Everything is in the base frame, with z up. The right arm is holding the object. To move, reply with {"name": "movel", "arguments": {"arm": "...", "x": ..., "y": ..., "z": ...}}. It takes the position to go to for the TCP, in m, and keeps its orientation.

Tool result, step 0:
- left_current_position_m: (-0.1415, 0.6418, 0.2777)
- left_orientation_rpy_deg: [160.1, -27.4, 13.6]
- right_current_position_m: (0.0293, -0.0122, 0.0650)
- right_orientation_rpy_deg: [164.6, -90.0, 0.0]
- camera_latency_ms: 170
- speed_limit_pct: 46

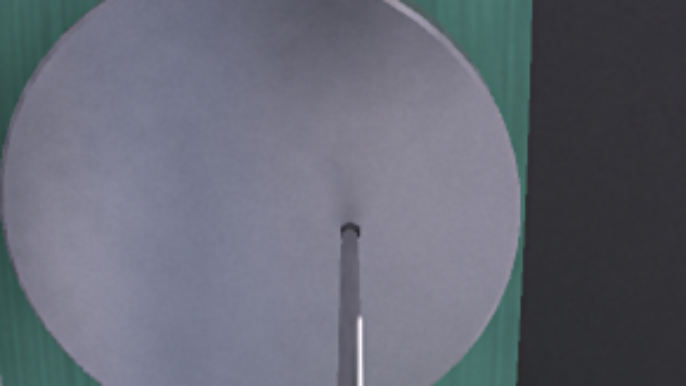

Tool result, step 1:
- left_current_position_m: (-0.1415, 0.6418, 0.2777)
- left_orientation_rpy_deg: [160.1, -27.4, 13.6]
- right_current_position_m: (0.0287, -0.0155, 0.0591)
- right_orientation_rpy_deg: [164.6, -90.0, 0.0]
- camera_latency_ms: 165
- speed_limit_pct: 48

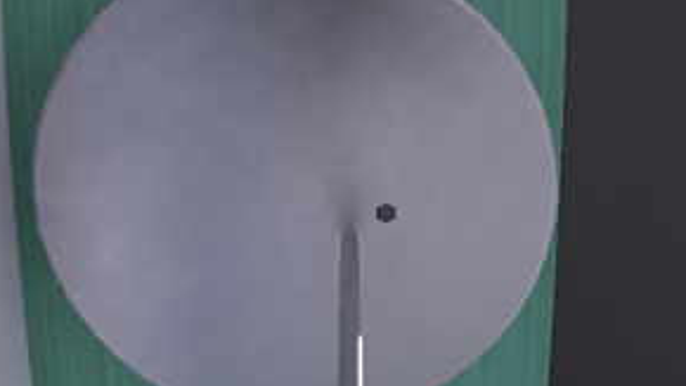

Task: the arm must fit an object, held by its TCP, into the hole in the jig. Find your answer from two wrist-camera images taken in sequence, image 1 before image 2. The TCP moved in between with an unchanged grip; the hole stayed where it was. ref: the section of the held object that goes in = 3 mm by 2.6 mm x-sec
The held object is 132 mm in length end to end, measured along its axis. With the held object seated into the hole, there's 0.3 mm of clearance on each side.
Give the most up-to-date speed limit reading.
48%
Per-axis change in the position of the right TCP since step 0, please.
(-0.0006, -0.0033, -0.0059)
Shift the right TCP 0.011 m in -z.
{"name": "movel", "arguments": {"arm": "right", "x": 0.0287, "y": -0.0155, "z": 0.0481}}
